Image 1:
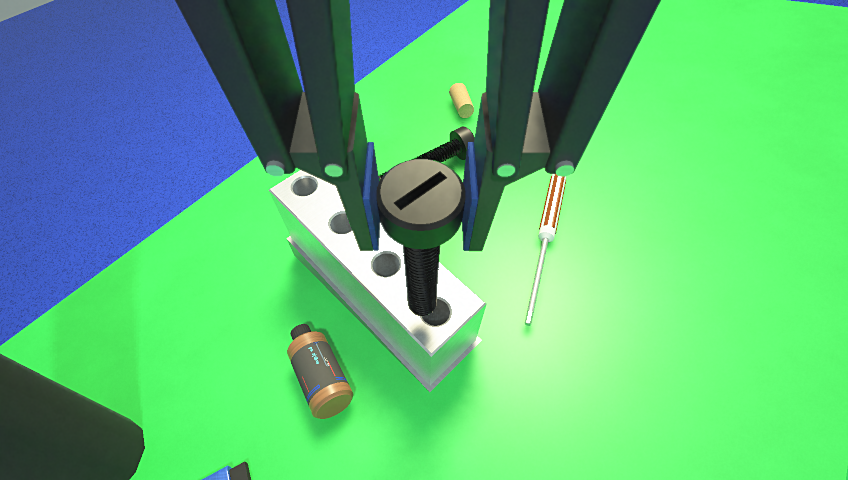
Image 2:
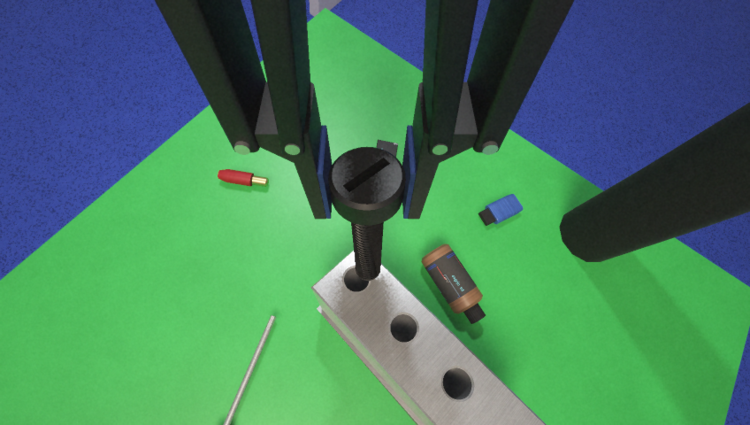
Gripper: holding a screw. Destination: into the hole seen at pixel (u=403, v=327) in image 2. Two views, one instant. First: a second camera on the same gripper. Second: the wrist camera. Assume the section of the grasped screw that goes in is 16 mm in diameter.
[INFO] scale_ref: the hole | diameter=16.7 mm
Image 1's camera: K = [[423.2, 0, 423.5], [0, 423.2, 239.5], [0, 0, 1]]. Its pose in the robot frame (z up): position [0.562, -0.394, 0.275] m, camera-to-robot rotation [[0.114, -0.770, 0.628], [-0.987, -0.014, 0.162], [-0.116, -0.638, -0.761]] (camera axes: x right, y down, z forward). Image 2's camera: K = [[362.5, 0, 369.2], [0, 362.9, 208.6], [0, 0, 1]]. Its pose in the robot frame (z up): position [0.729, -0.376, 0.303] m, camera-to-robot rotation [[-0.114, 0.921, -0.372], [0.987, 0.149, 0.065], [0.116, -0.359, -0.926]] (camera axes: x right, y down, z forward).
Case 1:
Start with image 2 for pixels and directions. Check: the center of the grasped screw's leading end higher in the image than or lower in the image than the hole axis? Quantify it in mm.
higher, 32.7 mm
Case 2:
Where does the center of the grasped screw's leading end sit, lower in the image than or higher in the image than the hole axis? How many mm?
higher, 32.7 mm
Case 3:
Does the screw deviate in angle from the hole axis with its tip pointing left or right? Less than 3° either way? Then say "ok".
ok
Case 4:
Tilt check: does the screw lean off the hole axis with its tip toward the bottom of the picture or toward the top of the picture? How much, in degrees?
down, 2°
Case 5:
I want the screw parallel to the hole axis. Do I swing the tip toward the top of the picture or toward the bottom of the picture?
up
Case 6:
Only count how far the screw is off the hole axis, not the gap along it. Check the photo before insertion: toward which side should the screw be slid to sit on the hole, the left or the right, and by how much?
The right, 22.1 mm
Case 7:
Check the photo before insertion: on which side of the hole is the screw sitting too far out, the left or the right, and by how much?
The left, 22.1 mm
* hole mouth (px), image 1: (386, 264)
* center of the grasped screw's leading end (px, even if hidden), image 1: (422, 303)
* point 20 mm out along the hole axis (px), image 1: (383, 246)
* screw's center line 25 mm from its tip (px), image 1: (421, 283)
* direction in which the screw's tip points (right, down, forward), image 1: [0.00, 0.51, 0.86]
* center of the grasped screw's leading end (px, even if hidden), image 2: (368, 269)
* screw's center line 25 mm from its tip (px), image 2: (367, 252)
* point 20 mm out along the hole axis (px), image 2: (406, 321)
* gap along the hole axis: 14.7 mm
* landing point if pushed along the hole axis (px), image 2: (368, 276)
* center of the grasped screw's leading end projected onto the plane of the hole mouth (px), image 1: (422, 314)
